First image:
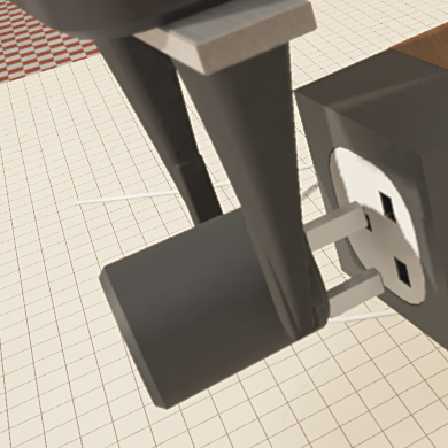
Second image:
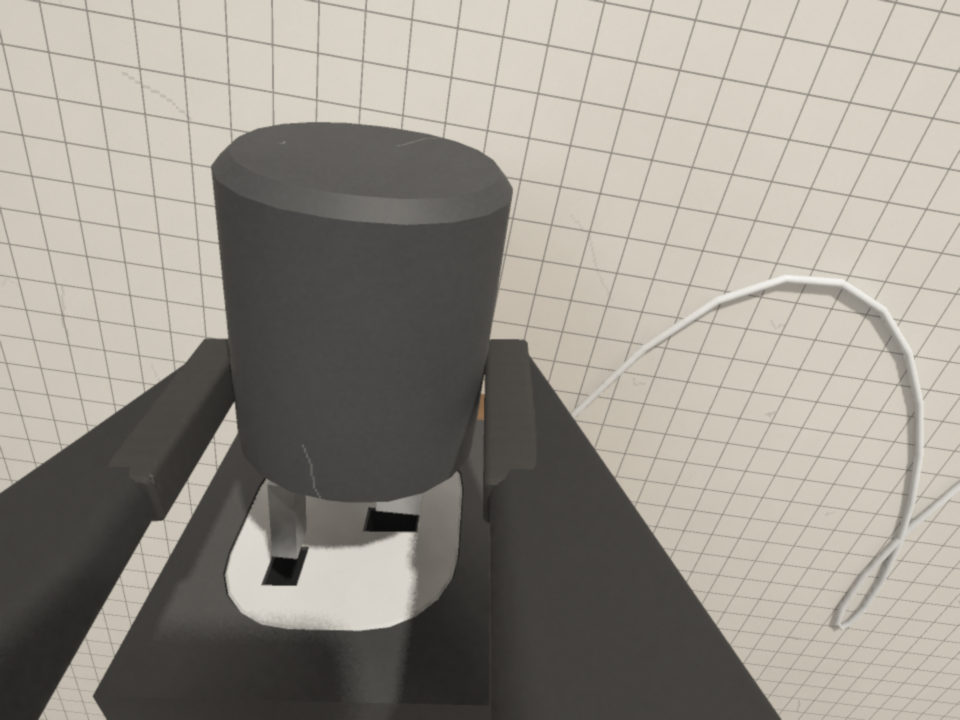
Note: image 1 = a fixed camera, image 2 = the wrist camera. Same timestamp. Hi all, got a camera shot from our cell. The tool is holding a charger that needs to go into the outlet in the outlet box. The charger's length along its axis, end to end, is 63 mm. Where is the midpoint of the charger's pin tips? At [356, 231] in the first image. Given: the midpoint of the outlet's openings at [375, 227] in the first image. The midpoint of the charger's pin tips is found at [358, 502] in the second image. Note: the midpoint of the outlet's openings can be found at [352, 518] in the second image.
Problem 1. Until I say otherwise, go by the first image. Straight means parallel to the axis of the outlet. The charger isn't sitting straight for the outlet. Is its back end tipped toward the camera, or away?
Away

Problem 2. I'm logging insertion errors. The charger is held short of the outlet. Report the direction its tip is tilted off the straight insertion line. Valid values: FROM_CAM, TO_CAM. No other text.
TO_CAM

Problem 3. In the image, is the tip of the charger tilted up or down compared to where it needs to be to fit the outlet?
down

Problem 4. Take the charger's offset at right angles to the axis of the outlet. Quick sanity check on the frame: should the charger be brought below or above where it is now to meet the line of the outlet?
Below
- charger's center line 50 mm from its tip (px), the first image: [178, 316]
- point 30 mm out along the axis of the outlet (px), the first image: [281, 281]
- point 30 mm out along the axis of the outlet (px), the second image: [331, 388]
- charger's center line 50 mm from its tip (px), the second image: [367, 247]
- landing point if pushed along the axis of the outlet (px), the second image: [361, 521]
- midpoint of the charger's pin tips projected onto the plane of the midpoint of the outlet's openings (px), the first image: [371, 222]

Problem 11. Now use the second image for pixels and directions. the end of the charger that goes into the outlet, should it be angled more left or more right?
right
